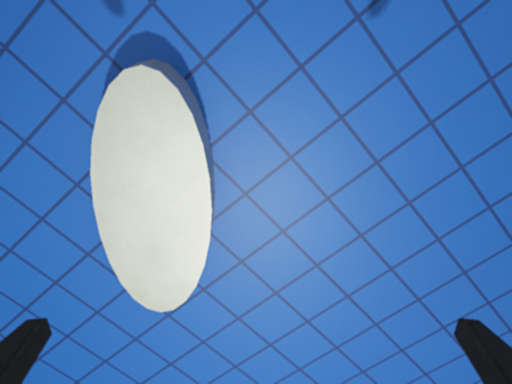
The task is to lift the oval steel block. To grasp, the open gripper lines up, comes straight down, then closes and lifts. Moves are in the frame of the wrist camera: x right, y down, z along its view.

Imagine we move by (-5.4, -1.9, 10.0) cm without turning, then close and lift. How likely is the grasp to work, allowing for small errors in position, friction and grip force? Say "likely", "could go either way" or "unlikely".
could go either way
